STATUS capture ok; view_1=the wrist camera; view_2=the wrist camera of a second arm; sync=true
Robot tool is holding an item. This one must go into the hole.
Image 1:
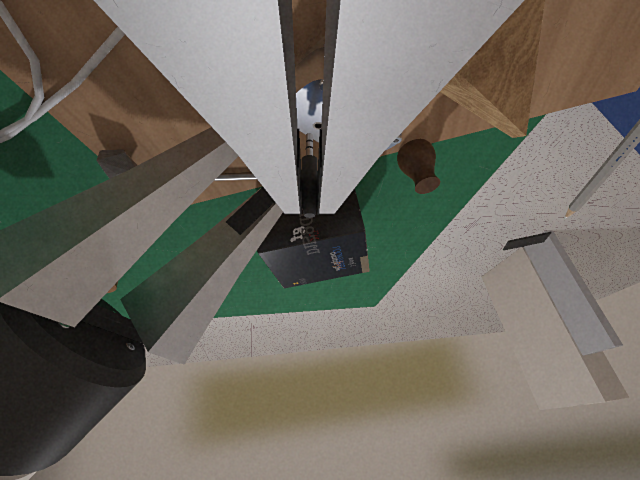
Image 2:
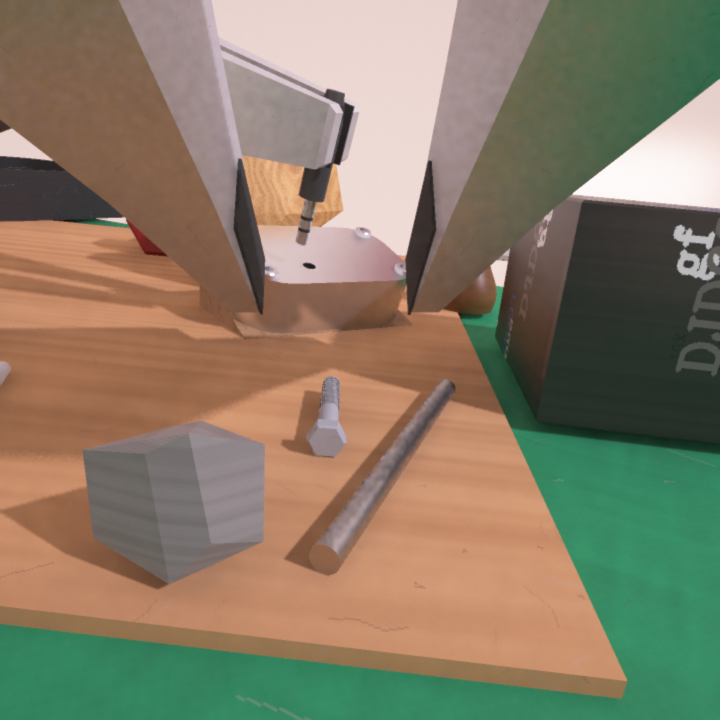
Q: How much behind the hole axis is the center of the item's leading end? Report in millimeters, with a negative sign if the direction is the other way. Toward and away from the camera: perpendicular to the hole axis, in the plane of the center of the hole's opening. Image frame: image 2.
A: -3
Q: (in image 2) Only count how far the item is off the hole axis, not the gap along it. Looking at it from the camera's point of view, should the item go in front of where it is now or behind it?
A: behind
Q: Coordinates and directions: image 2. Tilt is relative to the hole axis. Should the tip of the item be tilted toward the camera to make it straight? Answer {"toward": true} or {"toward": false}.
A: {"toward": false}
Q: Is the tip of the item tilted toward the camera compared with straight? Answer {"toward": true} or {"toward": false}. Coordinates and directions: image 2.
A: {"toward": true}
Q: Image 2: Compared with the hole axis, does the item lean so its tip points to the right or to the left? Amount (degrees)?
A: 0°
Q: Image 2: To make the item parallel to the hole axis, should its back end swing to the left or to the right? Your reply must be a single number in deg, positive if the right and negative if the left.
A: 0
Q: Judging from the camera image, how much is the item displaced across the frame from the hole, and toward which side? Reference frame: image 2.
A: 4 mm toward the left
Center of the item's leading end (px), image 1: (309,134)
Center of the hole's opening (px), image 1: (318,125)
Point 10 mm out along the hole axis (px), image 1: (317,143)
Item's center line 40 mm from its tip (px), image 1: (309,210)
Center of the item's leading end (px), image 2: (300,244)
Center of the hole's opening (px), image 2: (309,266)
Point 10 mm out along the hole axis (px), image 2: (316,235)
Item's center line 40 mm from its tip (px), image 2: (333,100)
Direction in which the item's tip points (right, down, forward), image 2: [-0.26, 0.85, 0.47]
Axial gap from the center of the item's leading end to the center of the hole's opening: 7 mm
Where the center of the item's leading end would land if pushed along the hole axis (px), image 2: (295,266)
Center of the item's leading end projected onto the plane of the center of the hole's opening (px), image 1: (310,121)
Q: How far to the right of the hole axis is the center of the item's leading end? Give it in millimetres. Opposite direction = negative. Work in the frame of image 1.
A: -4
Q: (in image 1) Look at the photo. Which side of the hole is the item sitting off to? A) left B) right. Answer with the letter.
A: A
